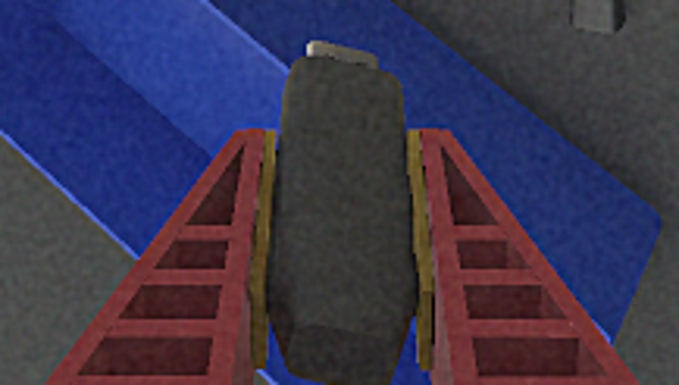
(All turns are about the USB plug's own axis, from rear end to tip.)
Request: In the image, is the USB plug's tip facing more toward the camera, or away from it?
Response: away
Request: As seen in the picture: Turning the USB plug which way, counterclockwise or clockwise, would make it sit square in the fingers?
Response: counterclockwise
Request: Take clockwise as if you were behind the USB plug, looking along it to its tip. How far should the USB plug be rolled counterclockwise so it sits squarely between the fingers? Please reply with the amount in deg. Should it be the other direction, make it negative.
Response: +15.1
